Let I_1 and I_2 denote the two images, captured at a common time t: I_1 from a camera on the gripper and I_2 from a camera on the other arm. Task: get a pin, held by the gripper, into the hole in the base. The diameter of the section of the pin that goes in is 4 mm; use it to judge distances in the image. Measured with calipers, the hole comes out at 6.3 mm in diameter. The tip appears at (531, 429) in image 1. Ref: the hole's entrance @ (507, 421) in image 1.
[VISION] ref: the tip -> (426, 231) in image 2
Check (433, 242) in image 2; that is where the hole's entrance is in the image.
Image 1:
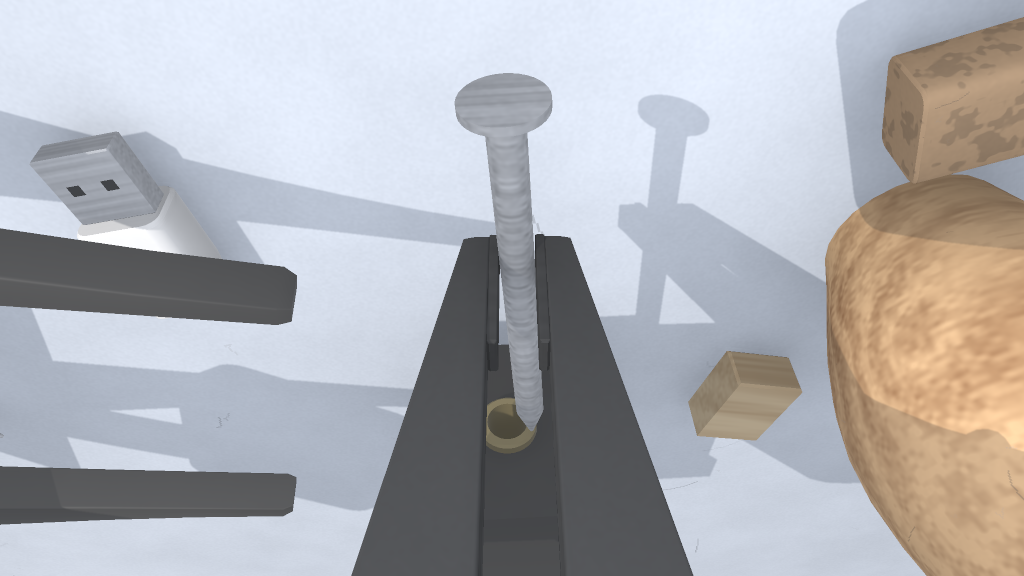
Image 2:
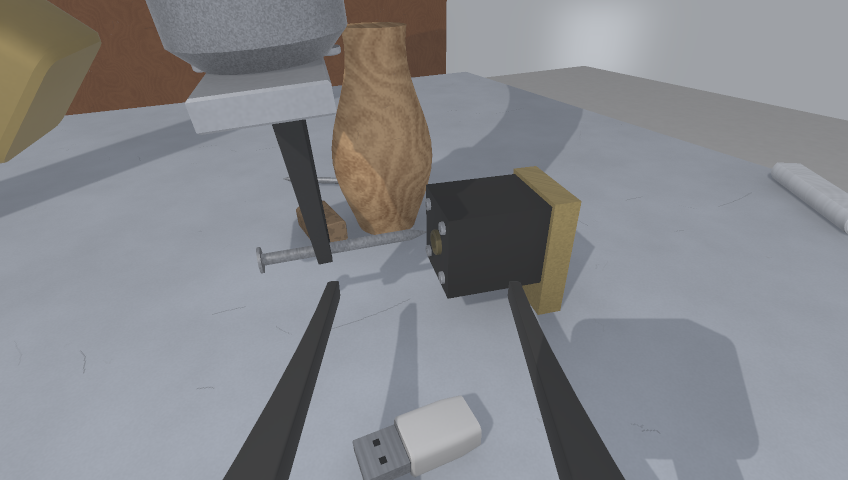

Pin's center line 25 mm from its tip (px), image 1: (522, 326)
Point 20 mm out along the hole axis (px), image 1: (504, 342)
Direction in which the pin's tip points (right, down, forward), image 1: [0.07, 0.67, 0.74]
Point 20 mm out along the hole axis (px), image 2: (377, 250)
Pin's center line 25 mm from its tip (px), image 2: (356, 243)
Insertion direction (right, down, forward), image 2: [0.97, -0.14, 0.20]
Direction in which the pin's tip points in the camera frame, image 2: [0.96, -0.17, 0.24]
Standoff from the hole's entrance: 2 mm
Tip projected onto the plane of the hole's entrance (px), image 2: (430, 231)
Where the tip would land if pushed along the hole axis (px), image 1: (531, 435)
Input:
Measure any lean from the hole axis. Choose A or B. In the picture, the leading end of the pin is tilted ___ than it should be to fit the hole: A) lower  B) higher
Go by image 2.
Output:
B
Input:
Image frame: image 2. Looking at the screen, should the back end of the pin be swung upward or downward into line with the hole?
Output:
upward
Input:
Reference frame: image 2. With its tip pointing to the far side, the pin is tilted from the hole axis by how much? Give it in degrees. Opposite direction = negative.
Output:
+3
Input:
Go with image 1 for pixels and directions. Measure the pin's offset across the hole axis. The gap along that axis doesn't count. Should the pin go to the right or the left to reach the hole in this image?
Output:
The left
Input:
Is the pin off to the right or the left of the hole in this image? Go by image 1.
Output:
The right
